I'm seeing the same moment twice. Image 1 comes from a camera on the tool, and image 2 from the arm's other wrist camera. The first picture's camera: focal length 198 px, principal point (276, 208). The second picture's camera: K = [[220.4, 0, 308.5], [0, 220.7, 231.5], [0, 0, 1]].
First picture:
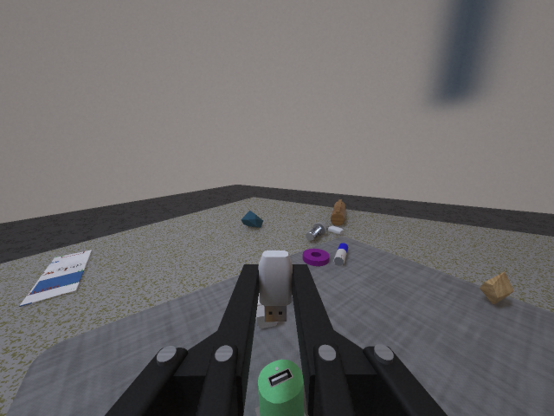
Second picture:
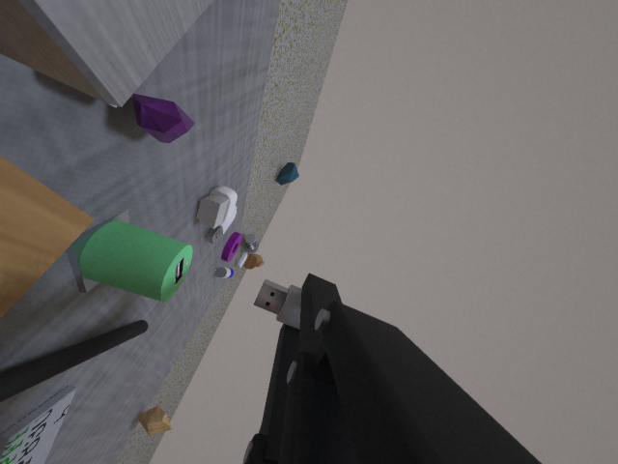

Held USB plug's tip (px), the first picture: (275, 318)
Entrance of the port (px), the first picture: (280, 377)
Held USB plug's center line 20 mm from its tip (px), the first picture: (275, 286)
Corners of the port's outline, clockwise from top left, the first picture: (268, 378), (288, 369), (292, 376), (271, 386)
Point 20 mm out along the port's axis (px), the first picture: (278, 346)
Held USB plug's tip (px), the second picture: (259, 291)
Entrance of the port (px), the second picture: (179, 271)
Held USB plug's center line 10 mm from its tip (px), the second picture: (279, 300)
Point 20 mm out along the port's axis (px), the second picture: (225, 287)
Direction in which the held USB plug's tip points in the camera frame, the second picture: [-0.90, -0.41, -0.10]
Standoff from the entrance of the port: 34 mm
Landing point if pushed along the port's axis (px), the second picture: (183, 266)
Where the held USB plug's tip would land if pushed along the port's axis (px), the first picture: (278, 371)

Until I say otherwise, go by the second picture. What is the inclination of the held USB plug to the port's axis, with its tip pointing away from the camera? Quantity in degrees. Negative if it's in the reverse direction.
2

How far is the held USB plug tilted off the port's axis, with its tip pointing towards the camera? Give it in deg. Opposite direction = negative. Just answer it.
-2

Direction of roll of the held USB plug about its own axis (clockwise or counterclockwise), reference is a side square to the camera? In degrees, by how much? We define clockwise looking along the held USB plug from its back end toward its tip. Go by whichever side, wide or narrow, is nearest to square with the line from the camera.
30° counterclockwise

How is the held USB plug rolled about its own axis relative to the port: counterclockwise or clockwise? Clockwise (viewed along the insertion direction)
Clockwise

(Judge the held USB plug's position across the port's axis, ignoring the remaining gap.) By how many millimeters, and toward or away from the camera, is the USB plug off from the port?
2 mm away from the camera.

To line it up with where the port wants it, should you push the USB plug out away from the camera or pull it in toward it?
Pull in

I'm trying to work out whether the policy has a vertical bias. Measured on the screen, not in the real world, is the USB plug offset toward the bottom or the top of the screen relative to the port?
Top

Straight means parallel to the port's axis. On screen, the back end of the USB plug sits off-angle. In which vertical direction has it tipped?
Down
